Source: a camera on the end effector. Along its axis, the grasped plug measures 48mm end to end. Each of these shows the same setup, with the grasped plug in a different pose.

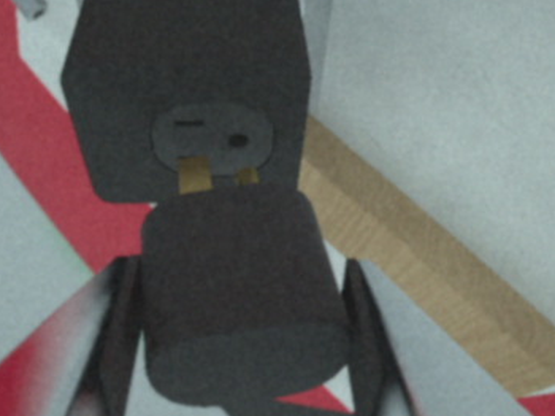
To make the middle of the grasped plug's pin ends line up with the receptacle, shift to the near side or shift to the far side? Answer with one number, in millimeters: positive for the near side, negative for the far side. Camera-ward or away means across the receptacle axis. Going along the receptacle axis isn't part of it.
-2

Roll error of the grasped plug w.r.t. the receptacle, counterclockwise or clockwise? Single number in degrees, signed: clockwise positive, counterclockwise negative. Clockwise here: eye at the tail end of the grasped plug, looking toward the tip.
-3

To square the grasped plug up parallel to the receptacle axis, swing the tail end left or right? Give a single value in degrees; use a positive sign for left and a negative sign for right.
6

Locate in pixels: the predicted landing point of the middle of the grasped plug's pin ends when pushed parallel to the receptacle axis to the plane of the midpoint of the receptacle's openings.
(219, 137)

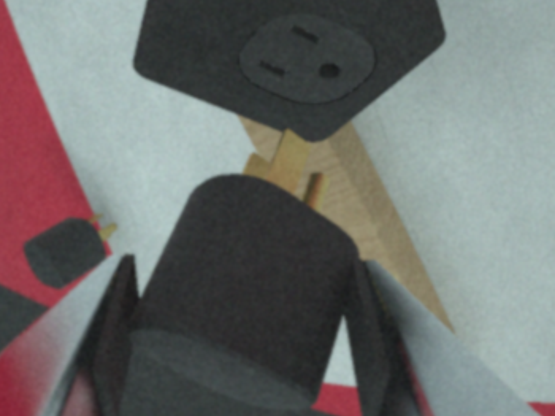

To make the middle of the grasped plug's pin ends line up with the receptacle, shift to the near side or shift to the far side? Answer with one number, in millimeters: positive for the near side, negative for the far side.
10

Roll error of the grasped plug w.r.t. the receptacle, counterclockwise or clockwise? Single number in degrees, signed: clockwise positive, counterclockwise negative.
2

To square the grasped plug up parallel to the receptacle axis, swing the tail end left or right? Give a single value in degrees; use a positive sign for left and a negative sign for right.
-17

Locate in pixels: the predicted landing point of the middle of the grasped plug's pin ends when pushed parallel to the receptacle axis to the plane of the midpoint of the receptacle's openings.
(297, 90)

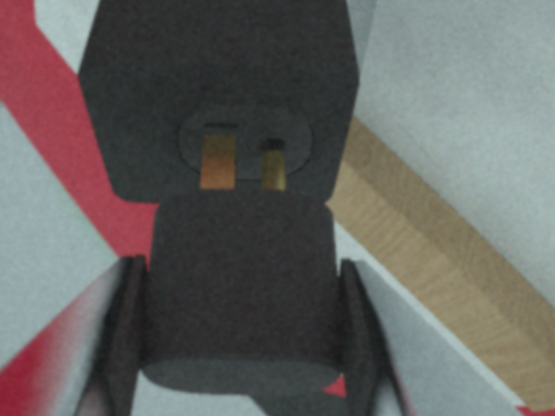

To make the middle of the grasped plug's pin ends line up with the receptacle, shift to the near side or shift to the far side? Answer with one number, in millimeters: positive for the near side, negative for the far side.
0

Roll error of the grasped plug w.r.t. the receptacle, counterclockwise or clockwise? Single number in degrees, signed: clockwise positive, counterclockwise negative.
0

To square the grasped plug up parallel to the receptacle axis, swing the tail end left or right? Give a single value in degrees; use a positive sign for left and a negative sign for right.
0

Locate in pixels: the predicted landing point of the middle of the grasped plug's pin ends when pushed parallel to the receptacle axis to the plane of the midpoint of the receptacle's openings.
(245, 145)

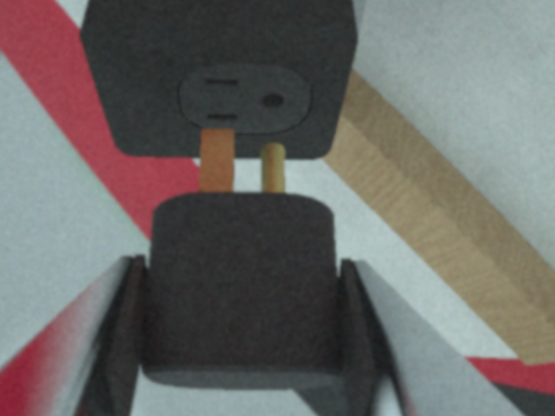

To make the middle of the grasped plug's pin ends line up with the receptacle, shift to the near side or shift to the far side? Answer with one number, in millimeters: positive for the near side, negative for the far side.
0

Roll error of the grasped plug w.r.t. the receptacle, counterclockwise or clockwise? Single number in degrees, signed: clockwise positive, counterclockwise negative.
0

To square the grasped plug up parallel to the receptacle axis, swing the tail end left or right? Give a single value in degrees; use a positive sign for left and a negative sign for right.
0

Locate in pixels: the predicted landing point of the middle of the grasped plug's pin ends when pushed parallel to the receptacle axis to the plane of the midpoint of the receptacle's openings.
(244, 101)

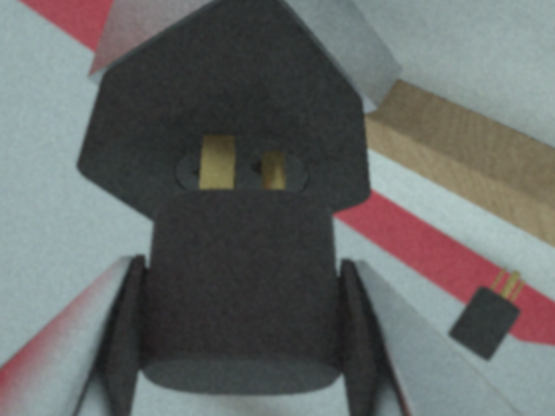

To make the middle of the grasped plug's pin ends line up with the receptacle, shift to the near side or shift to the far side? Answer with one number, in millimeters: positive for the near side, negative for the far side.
-9

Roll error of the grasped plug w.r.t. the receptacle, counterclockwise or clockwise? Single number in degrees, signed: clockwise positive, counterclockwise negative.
37

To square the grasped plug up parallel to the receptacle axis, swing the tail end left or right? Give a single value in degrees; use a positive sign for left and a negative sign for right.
2

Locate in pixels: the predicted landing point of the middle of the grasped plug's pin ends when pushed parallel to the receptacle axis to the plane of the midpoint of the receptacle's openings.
(245, 153)

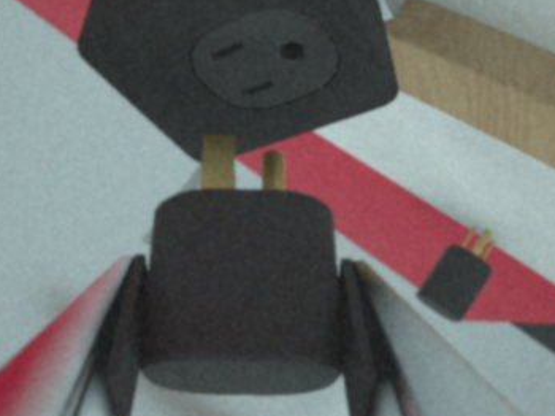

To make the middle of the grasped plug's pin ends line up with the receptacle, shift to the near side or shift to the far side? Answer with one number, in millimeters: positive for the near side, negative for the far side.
16

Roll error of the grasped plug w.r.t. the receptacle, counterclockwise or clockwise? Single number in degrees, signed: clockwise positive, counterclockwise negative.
31

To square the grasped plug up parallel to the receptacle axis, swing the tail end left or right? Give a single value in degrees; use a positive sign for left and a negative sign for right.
0

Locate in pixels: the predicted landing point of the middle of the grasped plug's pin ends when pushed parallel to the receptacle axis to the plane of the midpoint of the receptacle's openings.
(245, 113)

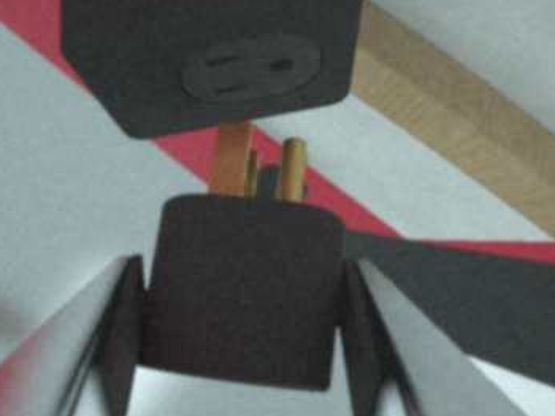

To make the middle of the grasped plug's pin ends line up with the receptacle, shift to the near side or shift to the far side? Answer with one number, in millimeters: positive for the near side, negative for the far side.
5

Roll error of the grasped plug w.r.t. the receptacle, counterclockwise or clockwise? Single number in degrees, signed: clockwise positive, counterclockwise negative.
-2

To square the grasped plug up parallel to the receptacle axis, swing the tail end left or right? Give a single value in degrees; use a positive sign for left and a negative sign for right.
-16

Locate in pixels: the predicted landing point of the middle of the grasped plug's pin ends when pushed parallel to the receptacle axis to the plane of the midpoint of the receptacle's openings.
(255, 82)

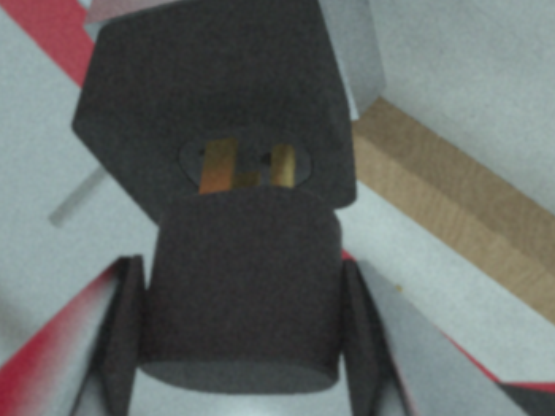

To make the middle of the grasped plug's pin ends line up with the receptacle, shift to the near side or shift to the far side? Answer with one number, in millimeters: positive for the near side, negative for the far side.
-6

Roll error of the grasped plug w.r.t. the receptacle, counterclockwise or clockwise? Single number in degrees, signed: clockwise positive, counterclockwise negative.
-5

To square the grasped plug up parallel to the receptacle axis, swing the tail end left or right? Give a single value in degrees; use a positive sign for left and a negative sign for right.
-3

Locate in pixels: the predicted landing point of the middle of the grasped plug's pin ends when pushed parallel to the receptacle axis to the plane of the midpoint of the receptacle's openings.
(257, 148)
